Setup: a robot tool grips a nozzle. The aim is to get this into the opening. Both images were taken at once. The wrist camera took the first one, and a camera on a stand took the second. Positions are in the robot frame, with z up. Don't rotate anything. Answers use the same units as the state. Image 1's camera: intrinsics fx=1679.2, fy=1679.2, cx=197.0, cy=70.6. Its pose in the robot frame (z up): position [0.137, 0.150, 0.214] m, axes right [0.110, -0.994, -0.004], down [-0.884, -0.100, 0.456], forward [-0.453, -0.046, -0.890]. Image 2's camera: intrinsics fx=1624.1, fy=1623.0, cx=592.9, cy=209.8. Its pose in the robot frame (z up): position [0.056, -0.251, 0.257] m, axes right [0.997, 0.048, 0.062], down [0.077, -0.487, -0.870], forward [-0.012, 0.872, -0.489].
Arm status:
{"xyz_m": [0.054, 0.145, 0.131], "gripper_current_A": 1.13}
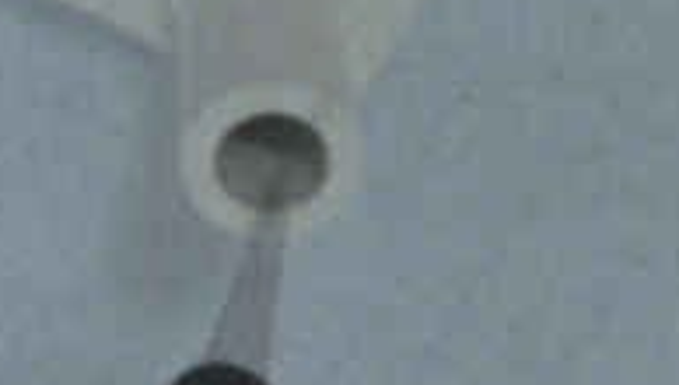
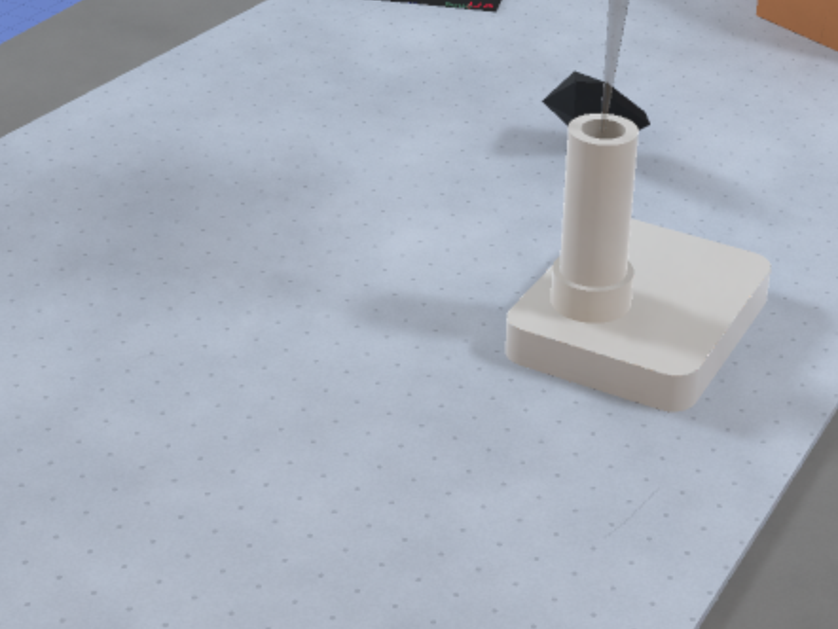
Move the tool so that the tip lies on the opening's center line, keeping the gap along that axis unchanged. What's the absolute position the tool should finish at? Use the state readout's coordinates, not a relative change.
[0.054, 0.147, 0.131]

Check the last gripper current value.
1.13 A
